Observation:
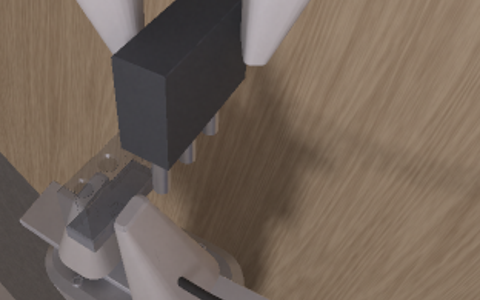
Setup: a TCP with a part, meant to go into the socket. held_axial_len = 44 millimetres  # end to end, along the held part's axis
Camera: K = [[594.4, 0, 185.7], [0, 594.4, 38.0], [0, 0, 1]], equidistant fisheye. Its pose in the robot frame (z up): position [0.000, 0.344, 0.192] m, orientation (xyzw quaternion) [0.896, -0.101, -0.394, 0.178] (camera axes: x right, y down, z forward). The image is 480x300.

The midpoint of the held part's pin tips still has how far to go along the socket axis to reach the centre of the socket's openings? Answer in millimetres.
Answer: 17 mm
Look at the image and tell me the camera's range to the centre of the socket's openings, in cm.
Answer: 18.1 cm
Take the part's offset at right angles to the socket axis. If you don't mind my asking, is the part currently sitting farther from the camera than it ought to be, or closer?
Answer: closer
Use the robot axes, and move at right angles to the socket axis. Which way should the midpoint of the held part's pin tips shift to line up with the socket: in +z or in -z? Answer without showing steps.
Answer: +z
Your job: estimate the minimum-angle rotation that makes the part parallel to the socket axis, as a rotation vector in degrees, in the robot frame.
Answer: [0, 0, 0]
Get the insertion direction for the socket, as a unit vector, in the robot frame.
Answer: [-0.48, -0.88, -0.06]
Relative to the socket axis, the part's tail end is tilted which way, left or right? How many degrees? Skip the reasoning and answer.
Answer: 0 degrees
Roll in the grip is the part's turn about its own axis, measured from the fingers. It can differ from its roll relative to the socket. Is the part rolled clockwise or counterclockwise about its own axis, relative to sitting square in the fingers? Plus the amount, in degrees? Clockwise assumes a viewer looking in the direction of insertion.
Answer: Clockwise, 31 degrees
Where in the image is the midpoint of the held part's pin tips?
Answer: (187, 157)
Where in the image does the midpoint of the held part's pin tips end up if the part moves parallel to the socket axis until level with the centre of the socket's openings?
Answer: (187, 196)
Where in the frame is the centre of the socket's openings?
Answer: (108, 162)
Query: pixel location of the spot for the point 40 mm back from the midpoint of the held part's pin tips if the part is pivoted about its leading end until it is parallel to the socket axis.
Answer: (186, 35)
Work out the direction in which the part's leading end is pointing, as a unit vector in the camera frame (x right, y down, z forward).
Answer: [0.00, 0.80, 0.60]
